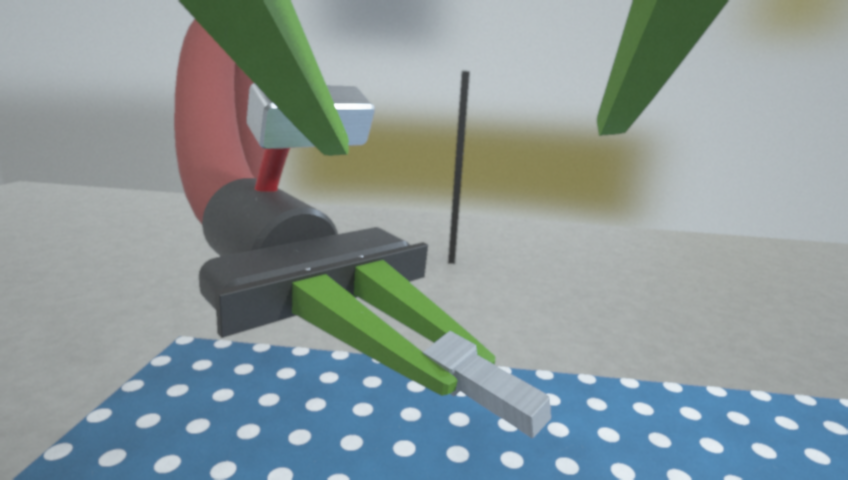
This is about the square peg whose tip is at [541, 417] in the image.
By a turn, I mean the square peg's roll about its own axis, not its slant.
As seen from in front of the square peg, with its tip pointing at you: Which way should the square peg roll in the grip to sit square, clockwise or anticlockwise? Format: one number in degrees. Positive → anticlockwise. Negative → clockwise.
-17

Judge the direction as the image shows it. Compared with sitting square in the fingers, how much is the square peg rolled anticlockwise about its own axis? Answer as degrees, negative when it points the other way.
17

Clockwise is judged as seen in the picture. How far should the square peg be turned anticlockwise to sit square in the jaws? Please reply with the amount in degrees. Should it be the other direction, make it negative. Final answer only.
-17
